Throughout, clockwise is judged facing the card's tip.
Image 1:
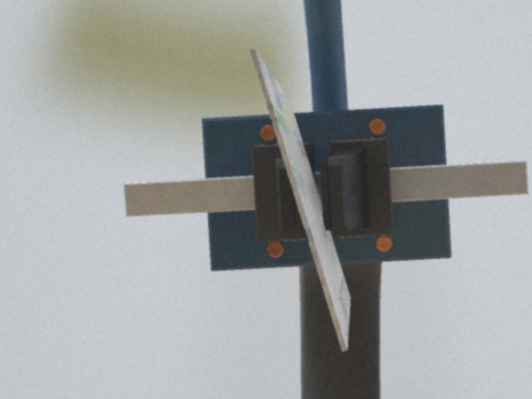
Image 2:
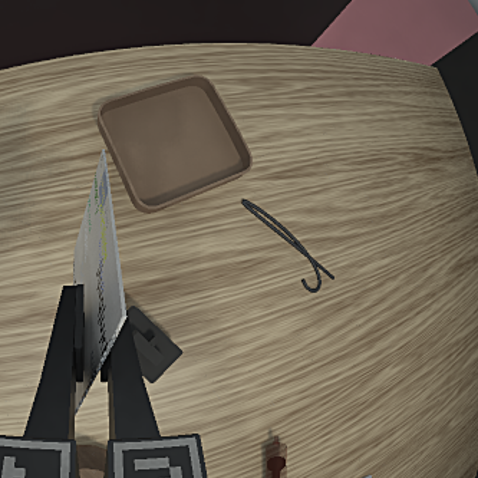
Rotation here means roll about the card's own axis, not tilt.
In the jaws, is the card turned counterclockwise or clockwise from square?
Counterclockwise
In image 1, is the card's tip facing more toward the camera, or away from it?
Toward
